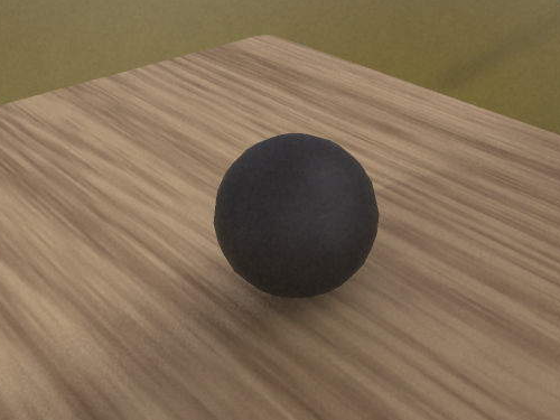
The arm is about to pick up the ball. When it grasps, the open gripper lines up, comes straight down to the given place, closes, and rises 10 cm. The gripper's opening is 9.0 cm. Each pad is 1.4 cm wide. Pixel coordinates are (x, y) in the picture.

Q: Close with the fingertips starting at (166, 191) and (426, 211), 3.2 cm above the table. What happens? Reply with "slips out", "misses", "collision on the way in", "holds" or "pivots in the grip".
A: holds
